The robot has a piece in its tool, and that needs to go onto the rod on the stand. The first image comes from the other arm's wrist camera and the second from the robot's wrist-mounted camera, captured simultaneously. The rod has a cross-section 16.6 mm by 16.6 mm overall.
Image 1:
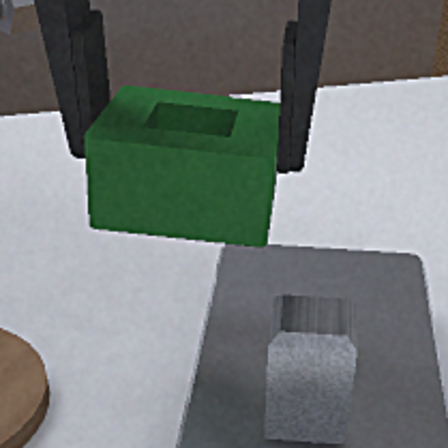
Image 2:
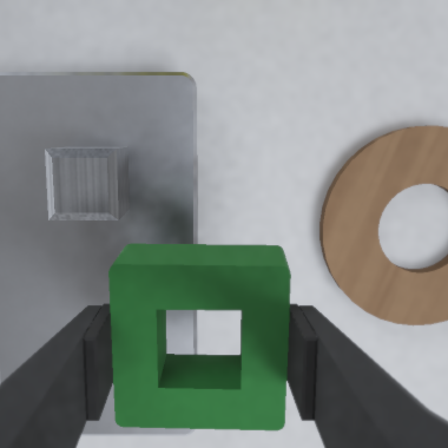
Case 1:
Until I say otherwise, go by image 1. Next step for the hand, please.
Tilt the piece's rear end 3° left and 3° toward the camera, pivoting on its leading end. Move the piece 25.9 mm right and 32.3 mm toward the camera. Then push it straight on.
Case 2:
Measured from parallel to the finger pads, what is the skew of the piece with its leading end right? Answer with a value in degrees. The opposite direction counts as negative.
-3
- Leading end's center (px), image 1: (189, 203)
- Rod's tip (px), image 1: (314, 314)
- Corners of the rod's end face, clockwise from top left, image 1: (283, 294), (346, 298), (347, 335), (280, 331)
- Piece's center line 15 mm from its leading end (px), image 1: (191, 134)
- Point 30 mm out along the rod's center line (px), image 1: (327, 165)
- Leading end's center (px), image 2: (203, 319)
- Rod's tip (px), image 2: (80, 185)
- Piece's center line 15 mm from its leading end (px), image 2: (200, 344)
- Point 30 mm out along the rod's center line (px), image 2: (51, 198)
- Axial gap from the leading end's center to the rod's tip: 6.3 mm
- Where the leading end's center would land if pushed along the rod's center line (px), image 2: (203, 312)
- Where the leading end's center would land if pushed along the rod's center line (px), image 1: (190, 229)
